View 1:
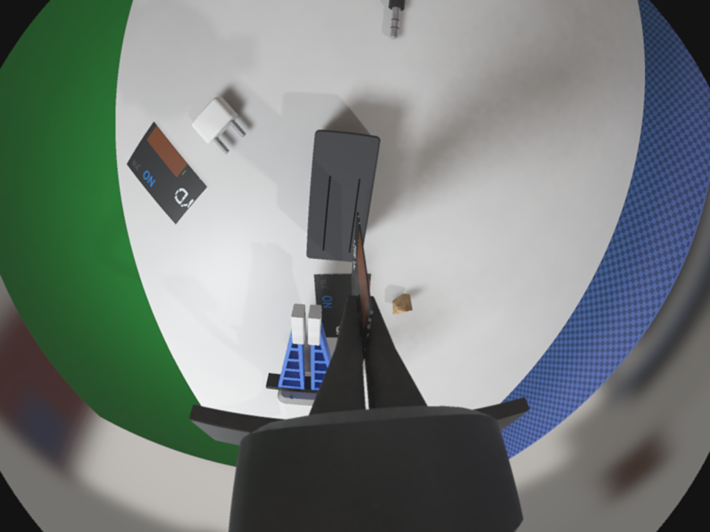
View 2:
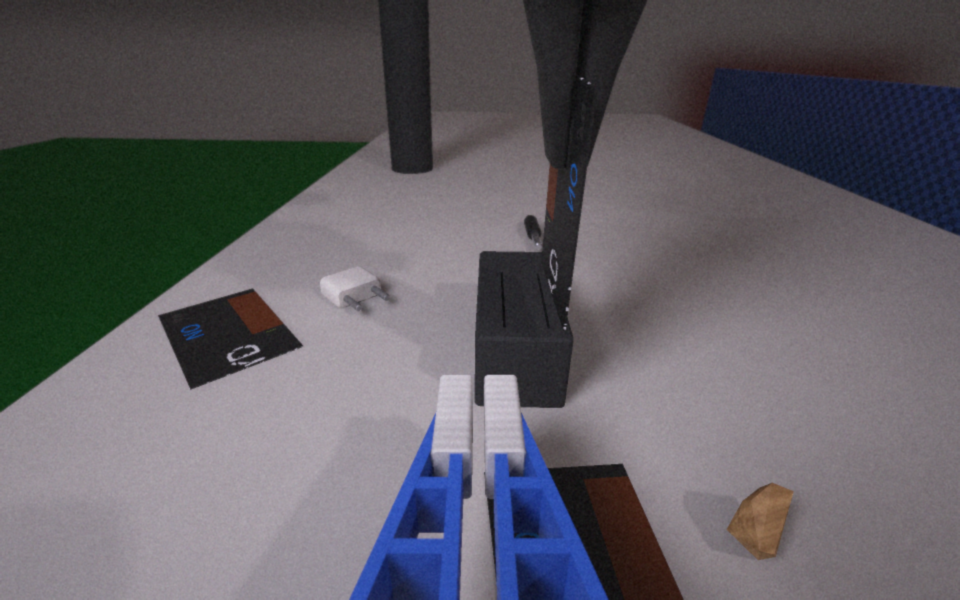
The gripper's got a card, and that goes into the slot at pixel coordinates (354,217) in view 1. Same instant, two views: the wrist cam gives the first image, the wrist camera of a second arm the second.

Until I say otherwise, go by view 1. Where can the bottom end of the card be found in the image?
(354, 247)

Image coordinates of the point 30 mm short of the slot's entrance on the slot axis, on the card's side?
(357, 235)

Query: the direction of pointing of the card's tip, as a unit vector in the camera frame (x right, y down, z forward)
[-0.03, -0.59, 0.81]

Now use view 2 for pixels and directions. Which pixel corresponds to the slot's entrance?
(542, 297)

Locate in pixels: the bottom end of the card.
(551, 293)

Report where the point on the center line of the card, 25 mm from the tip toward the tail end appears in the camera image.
(557, 241)

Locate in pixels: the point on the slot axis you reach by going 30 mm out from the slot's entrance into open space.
(547, 238)

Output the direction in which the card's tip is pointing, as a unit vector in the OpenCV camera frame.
[0.00, 0.83, 0.55]

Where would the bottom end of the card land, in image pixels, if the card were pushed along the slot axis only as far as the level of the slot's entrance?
(549, 315)

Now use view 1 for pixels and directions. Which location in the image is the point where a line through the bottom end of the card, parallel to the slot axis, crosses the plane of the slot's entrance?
(353, 240)

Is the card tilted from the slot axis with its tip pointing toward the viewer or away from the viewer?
toward

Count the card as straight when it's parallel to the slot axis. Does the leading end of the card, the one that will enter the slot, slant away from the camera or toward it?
toward

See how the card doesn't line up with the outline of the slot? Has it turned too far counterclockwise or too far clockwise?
counterclockwise

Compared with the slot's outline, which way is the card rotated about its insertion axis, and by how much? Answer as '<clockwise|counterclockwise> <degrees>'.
counterclockwise 4

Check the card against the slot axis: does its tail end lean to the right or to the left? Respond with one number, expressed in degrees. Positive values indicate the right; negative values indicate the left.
-2

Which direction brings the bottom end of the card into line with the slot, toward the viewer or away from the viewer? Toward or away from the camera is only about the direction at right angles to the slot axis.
toward

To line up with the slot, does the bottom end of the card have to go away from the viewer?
no

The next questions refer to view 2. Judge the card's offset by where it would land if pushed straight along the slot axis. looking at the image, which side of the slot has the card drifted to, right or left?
right

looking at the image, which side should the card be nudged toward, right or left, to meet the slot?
left
